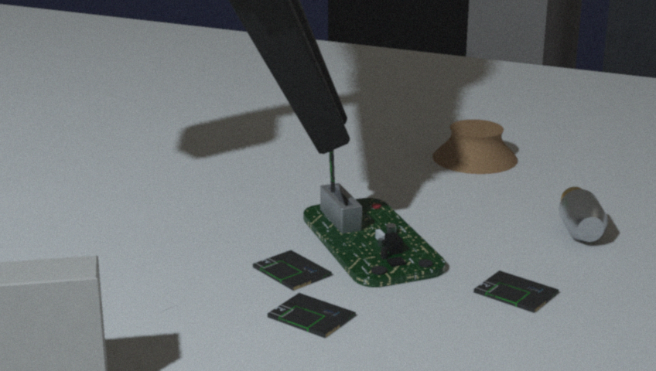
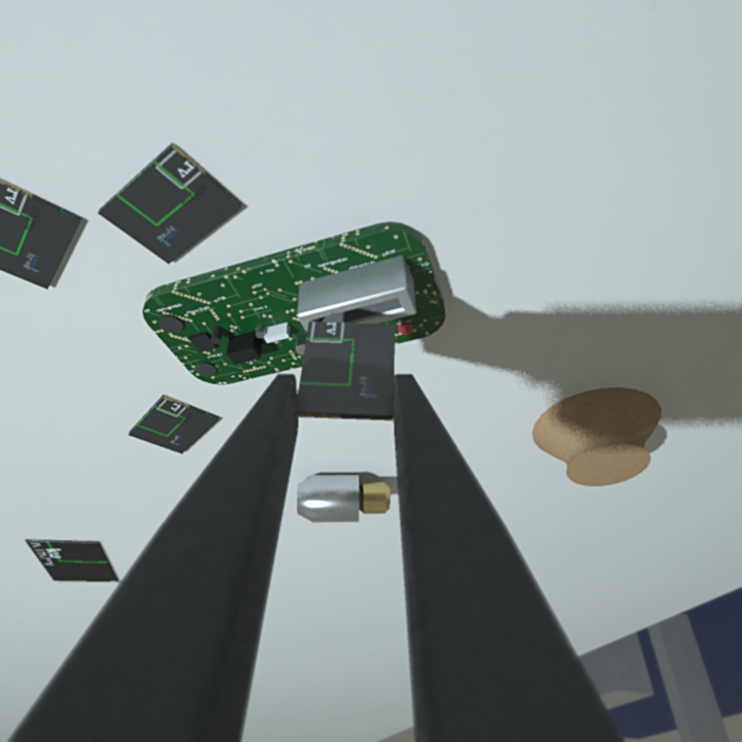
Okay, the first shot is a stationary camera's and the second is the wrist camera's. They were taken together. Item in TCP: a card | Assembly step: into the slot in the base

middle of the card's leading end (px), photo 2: (352, 325)
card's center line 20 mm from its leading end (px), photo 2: (347, 379)
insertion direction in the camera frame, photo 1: [0.00, 0.92, 0.39]

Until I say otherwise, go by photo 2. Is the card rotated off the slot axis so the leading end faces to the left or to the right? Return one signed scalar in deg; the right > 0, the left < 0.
+4

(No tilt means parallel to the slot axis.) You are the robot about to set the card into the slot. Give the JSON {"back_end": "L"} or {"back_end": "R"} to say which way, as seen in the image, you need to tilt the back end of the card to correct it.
{"back_end": "R"}
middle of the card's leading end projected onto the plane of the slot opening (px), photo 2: (351, 304)
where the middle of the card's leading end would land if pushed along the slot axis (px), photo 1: (332, 196)
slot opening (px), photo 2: (356, 315)
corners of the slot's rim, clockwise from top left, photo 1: (328, 186), (335, 185), (353, 204), (345, 205)
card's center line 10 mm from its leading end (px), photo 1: (331, 164)
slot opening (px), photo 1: (340, 195)

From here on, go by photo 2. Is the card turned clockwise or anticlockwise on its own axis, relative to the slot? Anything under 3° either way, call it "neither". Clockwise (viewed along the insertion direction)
clockwise

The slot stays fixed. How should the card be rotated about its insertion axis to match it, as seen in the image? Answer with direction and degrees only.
counterclockwise 19 degrees
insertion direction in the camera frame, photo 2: [-0.02, -0.77, 0.63]

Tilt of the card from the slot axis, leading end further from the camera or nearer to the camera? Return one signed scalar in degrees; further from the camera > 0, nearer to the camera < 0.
+2

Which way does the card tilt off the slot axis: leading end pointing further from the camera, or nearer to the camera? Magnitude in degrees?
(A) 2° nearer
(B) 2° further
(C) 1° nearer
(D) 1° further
B
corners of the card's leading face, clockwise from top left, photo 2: (308, 321), (395, 324), (395, 329), (309, 326)
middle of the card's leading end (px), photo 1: (332, 182)

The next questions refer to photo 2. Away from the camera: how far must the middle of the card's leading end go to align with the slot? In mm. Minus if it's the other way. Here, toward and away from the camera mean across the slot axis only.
+4.4

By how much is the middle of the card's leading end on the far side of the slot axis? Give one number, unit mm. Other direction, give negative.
-4.4
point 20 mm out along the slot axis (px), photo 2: (357, 368)

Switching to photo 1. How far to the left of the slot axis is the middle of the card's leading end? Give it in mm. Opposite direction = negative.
+4.4
